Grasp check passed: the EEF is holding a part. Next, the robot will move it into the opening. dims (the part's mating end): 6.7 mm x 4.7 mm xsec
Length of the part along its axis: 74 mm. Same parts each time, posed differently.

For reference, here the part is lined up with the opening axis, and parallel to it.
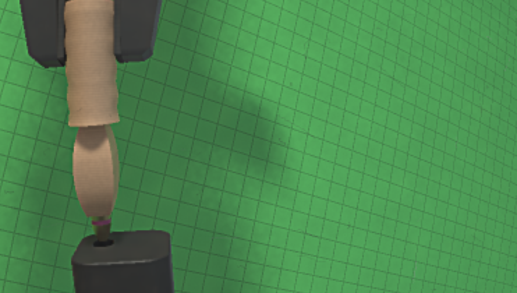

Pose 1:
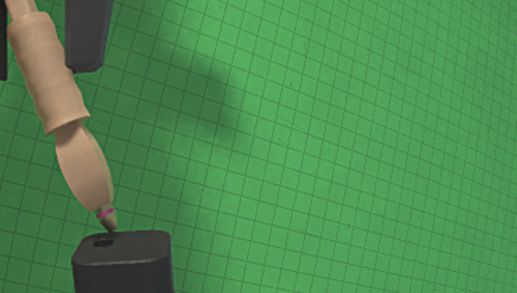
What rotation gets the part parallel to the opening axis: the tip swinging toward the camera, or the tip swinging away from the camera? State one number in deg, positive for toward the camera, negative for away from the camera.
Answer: -8.7

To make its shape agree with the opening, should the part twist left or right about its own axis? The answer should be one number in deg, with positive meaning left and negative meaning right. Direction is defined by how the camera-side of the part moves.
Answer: 2.2

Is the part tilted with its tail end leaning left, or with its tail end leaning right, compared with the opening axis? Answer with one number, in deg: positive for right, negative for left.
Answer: -19.3

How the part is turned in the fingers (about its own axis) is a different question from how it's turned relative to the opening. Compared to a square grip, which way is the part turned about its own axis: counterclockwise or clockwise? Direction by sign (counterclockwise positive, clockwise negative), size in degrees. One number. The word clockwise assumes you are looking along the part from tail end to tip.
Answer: -1.1

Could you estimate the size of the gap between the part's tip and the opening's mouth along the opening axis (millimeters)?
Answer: 2.0 mm

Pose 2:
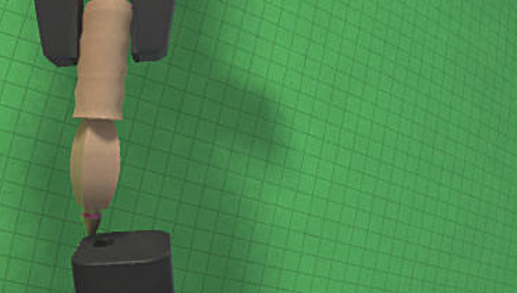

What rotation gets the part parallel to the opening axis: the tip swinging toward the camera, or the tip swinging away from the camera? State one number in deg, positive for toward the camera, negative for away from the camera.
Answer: -5.0

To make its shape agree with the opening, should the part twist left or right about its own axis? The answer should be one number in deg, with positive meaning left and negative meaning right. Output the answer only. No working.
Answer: 22.6

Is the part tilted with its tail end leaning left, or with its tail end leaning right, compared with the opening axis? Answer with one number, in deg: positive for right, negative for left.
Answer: 8.0

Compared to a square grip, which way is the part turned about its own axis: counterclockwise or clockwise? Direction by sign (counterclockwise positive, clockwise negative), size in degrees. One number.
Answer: 22.9

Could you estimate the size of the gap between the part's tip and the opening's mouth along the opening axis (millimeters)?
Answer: 1.7 mm

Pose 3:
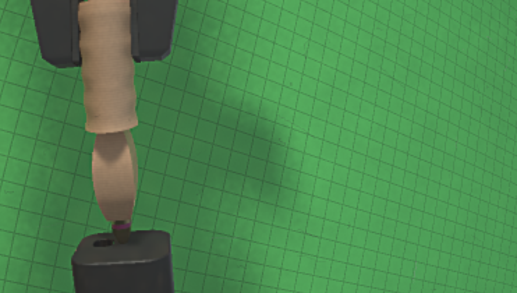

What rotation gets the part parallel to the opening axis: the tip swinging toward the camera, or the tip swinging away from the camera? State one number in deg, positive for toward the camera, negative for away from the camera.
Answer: 5.3

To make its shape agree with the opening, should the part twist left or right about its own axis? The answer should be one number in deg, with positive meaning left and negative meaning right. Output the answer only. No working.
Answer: 0.0

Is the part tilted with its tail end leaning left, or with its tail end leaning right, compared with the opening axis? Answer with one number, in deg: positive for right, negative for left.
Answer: -1.5

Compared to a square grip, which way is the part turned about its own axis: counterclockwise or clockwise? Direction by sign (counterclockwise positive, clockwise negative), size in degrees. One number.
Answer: 0.0

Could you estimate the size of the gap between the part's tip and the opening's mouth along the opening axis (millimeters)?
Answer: 0.3 mm

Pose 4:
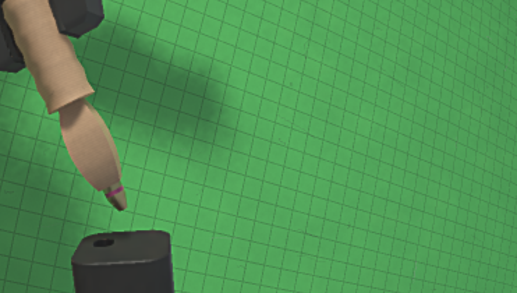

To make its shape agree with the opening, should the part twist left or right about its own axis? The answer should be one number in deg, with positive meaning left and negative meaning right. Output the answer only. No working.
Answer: 2.8

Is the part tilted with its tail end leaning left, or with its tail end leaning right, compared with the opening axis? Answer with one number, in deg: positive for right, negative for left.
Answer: -22.4

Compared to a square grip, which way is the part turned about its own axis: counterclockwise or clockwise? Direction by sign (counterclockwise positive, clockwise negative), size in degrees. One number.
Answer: 16.7

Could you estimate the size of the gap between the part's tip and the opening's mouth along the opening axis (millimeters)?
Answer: 7.9 mm

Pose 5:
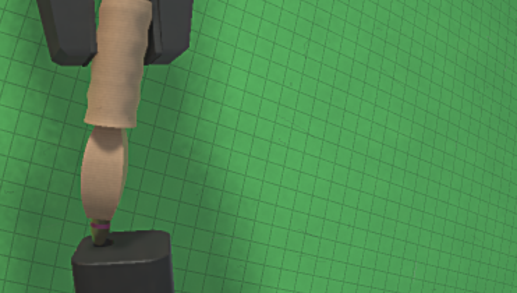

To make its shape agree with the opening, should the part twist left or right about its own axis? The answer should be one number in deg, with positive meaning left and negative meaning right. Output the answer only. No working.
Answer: -0.3

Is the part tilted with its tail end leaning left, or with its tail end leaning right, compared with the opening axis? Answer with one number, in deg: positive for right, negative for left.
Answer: 9.9

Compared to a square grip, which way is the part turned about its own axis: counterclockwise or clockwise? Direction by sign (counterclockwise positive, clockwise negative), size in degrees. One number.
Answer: -24.7

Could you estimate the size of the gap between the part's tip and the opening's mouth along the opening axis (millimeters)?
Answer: 1.1 mm

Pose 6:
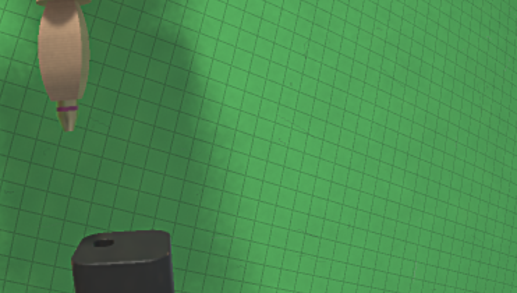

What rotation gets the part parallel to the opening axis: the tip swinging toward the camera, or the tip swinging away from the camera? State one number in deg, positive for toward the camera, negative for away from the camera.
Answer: 0.0

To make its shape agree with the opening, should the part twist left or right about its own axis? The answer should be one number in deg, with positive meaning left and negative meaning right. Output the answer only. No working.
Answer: 1.5

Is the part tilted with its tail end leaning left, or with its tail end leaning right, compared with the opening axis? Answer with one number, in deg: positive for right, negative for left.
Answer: 0.0

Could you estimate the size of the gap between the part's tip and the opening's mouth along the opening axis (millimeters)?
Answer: 28.2 mm

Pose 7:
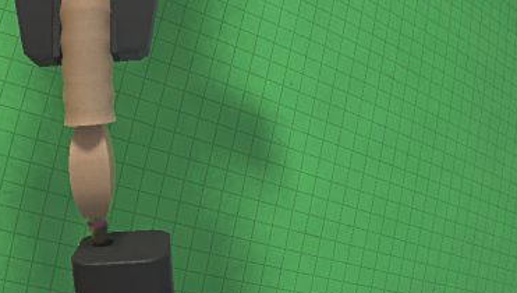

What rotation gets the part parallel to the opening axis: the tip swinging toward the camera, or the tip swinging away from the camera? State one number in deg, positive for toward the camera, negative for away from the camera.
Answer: -0.2

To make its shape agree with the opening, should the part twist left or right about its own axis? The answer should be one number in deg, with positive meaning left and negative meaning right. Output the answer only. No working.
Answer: 1.0

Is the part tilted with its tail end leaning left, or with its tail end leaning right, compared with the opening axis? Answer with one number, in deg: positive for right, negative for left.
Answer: 0.0

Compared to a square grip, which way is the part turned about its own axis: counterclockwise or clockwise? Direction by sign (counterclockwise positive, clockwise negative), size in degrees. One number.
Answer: 0.0

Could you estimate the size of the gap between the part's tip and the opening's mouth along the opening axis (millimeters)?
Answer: 1.1 mm
